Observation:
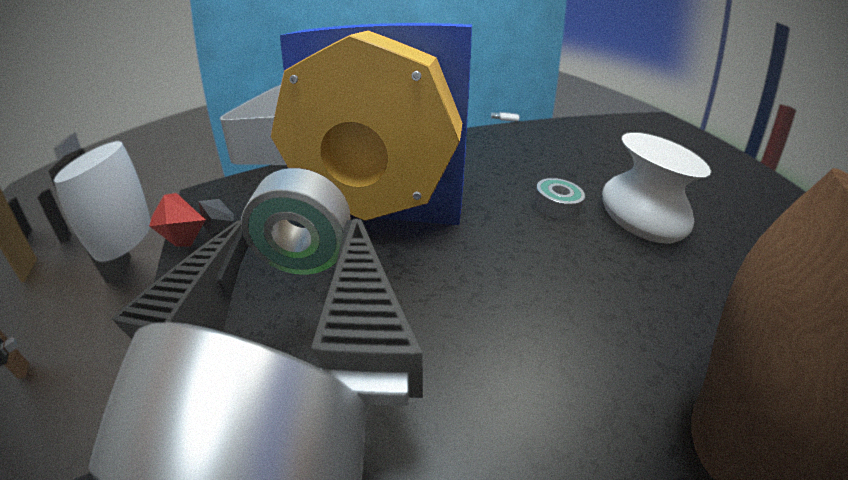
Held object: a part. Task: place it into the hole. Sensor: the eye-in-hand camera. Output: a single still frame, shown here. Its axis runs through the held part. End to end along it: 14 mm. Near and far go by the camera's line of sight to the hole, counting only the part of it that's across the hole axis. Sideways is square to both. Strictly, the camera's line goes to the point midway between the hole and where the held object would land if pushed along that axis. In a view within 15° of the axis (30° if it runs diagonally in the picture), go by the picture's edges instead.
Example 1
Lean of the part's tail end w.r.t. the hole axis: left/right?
right
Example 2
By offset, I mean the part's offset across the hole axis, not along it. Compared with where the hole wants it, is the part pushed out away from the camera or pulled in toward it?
Pulled in
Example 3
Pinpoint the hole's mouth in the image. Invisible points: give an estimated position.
x=353, y=155
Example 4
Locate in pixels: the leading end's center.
x=300, y=212
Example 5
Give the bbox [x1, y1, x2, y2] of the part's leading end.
[254, 168, 350, 250]
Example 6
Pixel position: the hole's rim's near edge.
x=373, y=130
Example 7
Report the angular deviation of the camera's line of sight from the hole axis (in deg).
30.9°
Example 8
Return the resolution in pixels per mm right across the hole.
1.8
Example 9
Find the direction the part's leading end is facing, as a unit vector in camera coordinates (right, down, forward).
[-0.03, -0.63, 0.78]
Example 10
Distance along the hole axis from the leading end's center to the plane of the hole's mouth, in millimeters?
67 mm
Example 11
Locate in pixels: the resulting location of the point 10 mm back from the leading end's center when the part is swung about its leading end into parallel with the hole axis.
x=289, y=228
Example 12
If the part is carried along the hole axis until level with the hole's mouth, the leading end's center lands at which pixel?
x=353, y=145
